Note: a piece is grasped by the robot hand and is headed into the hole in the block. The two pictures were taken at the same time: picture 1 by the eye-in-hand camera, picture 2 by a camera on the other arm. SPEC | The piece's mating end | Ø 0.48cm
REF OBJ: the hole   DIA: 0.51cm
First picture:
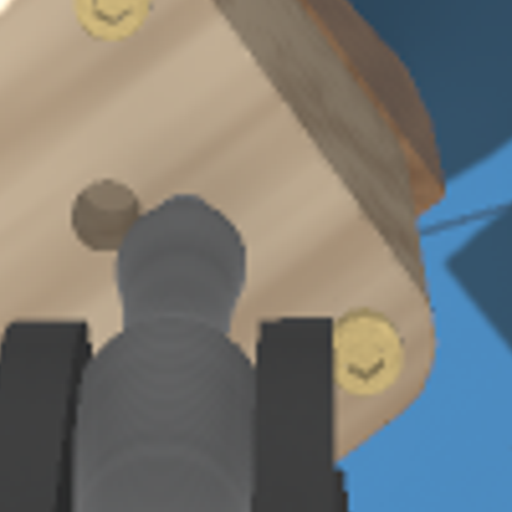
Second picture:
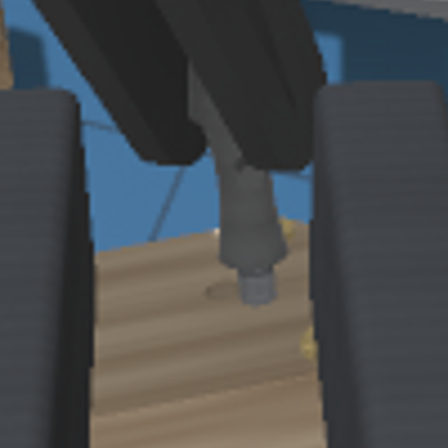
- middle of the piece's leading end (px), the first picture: (184, 227)
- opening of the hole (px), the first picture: (106, 216)
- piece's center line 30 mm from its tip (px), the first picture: (166, 455)
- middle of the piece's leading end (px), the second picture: (258, 297)
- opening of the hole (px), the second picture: (223, 290)
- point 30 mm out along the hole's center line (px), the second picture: (190, 78)
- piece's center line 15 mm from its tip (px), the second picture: (246, 193)
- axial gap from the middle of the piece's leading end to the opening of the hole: 0.2 mm
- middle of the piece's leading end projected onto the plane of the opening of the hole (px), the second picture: (258, 298)
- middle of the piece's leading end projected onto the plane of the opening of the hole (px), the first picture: (184, 225)
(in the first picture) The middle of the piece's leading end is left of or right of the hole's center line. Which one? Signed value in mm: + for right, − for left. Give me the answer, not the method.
5.6
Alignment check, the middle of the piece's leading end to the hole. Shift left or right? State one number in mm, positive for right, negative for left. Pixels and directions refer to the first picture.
-5.6
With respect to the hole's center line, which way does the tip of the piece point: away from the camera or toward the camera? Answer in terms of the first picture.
away
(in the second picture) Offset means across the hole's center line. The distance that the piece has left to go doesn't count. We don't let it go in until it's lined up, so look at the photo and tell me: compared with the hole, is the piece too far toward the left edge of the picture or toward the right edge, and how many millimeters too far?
Toward the right edge, 4.4 mm
